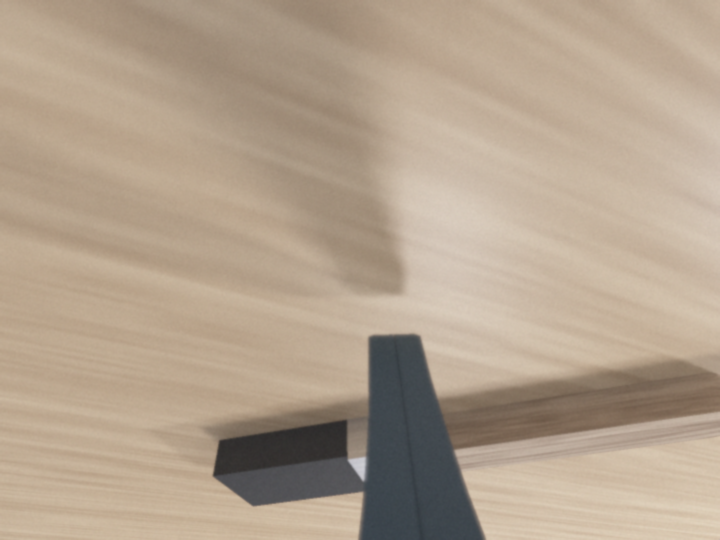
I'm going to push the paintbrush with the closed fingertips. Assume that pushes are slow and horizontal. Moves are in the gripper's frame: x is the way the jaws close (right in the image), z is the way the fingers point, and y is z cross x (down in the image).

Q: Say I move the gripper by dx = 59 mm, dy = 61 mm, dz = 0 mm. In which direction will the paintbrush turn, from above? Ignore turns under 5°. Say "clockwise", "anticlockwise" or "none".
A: clockwise

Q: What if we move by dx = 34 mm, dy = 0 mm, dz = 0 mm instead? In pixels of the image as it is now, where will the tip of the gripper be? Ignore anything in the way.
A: [543, 336]
